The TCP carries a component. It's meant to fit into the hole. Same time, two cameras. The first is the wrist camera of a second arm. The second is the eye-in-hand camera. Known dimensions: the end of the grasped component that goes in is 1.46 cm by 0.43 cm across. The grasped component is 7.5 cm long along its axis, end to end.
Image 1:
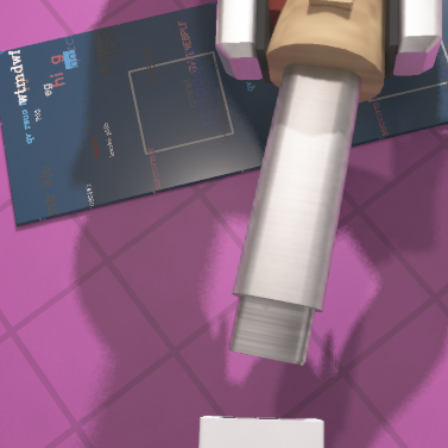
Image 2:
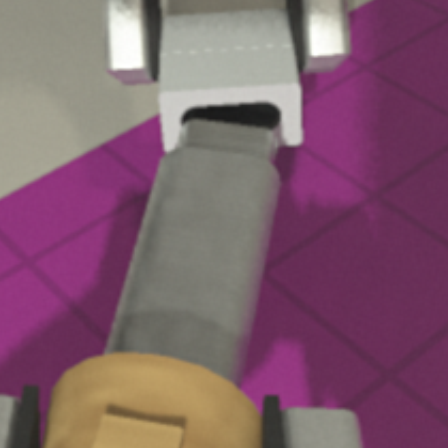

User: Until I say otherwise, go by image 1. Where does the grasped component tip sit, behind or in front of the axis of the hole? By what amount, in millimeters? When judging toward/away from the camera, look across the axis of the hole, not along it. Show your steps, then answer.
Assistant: Image 1: tip at [265, 358], hole at [261, 418]
Image 2: tip at [229, 135], hole at [231, 118]
Let g be the gap along the axis, d the offset away from image 1's camera, and s the offset to the right in image 1
s ≈ 0.4 mm
In image 1 it looks 10.9 mm out along the axis: 1.0 g + 0.03 d = 10.9
In image 2 it looks 2.4 mm out along the axis: 0.58 g + 0.81 d = 2.4
Solving: g = 11.0 mm, d = -4.9 mm
Final answer: In front, 4.9 mm
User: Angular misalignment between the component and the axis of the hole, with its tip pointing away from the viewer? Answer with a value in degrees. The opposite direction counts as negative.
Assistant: +2
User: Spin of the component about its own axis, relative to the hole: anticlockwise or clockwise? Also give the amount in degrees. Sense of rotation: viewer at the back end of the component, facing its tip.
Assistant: Clockwise, 7°
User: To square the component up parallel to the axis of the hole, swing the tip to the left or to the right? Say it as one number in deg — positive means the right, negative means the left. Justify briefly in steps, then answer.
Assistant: Tip at [265, 358]
50 mm back along its center line: [316, 105]
If it were straight, that would be at [272, 105]
The difference has a component of 43.7 px to the right
At about 5.07 px/mm, that's 43.7 / 5.07 = 8.6 mm
Its back end leans asin(8.6 / 50) = 10° that way, so its tip points to the left
Final answer: +10
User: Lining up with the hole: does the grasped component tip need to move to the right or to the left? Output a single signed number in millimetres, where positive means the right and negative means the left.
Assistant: -0.4
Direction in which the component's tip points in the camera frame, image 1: [-0.20, 0.97, -0.14]
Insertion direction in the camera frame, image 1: [-0.03, 0.98, -0.18]
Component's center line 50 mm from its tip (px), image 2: [167, 388]
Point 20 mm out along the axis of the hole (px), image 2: [236, 199]
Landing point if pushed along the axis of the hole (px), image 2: [226, 93]
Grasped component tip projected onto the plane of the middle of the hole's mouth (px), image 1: [264, 419]
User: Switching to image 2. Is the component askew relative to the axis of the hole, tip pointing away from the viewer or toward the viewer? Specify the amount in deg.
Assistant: Away, 2°
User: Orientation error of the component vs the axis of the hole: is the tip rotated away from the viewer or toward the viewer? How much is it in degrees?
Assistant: Away, 2°
